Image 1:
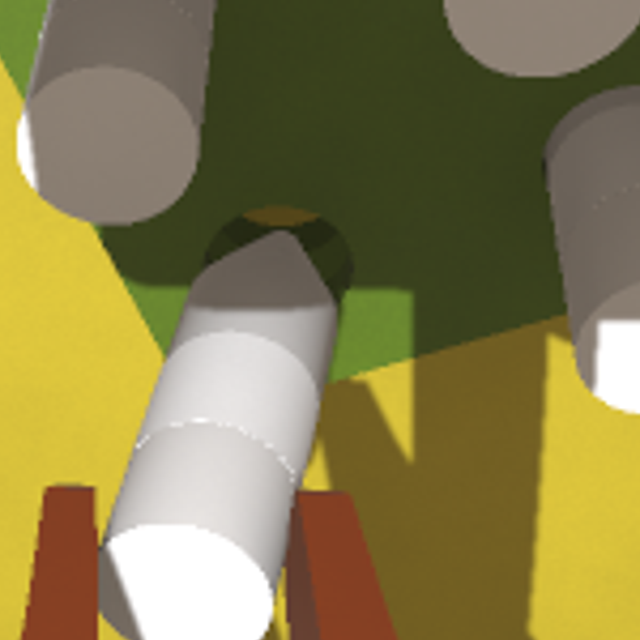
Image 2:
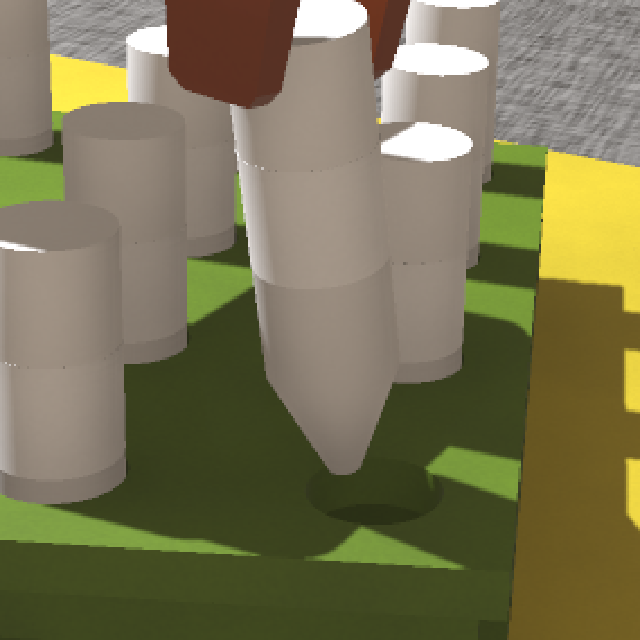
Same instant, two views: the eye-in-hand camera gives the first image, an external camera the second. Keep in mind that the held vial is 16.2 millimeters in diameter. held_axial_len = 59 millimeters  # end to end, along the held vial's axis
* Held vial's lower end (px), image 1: (281, 246)
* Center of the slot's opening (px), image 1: (277, 269)
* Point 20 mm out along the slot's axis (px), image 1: (272, 380)
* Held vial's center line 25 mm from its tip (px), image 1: (244, 374)
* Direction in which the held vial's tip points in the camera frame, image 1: [0.27, -0.63, 0.73]
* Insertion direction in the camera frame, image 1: [0.14, -0.68, 0.72]
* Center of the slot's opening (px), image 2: (375, 490)
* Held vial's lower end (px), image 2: (344, 465)
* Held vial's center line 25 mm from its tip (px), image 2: (324, 289)
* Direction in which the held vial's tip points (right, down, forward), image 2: [0.02, 0.88, 0.48]
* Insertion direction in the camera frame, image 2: [-0.08, 0.92, 0.39]
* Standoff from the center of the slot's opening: 2.0 mm
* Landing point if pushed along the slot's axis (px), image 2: (344, 480)
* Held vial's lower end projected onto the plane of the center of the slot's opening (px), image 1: (281, 236)
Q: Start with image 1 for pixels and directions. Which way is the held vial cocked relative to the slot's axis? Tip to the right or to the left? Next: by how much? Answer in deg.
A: 7.3° right
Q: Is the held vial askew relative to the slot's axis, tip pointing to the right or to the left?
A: Right
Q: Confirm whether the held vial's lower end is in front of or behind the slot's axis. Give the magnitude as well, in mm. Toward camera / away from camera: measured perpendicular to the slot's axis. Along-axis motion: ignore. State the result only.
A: 4.6 mm in front
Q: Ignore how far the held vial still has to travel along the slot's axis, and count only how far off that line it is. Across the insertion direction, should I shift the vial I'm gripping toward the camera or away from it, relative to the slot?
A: I should shift it away from the camera.
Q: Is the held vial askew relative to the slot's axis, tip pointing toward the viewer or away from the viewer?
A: Away
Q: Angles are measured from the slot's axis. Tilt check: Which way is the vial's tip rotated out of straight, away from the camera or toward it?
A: The tip is rotated 3.4° away from the camera.
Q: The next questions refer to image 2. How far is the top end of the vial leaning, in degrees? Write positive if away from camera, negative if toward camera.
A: -4.7°
